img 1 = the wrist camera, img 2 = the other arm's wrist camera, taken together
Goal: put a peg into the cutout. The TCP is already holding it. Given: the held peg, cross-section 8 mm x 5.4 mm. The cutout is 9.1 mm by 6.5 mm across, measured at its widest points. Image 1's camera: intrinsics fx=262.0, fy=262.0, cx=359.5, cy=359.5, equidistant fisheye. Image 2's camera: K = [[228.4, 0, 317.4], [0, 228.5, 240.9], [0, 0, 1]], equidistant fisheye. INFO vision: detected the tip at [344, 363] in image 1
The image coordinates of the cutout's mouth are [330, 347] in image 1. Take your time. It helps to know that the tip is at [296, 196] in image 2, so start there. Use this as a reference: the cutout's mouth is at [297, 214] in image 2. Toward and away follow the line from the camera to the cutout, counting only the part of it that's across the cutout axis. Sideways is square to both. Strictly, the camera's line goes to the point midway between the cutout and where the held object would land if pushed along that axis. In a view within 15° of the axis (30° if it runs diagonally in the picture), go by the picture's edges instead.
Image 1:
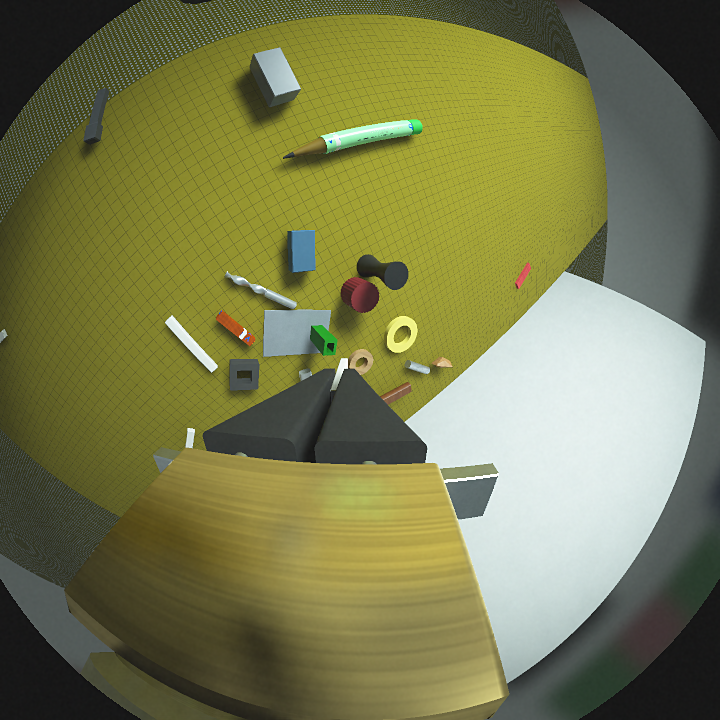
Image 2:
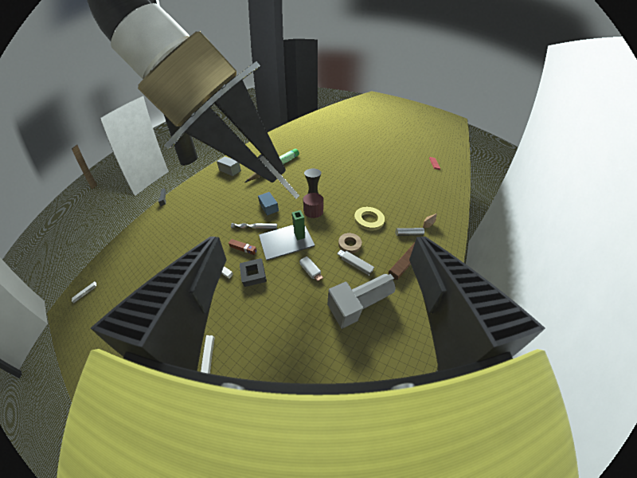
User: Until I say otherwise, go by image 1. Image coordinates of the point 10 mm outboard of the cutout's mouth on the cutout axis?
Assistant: [334, 353]

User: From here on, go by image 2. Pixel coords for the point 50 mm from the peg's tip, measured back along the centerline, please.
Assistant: [267, 164]

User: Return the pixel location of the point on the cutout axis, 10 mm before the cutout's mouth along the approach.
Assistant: [297, 208]

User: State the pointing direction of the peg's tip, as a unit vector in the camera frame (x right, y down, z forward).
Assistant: [0.53, 0.54, 0.66]

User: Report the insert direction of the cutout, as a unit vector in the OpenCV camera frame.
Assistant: [0.00, 0.67, 0.75]

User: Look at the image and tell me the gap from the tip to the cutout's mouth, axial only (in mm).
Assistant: 27.5 mm

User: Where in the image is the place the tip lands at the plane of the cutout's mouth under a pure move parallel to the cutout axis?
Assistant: [298, 214]

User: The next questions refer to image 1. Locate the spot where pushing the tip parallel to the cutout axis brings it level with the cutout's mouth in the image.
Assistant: [330, 348]

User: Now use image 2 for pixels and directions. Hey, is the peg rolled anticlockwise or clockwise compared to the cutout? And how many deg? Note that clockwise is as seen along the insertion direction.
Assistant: Unclear from this view: somewhere between 9° clockwise and 19° anticlockwise. I'd look again from closer, or from another side.

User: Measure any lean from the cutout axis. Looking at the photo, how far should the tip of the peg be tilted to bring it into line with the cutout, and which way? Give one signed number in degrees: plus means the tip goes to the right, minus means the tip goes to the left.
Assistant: -32°

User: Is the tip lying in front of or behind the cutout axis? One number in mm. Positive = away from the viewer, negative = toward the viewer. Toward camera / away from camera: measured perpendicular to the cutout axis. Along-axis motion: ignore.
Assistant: -0.2

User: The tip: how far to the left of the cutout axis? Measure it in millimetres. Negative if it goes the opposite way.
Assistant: -0.3
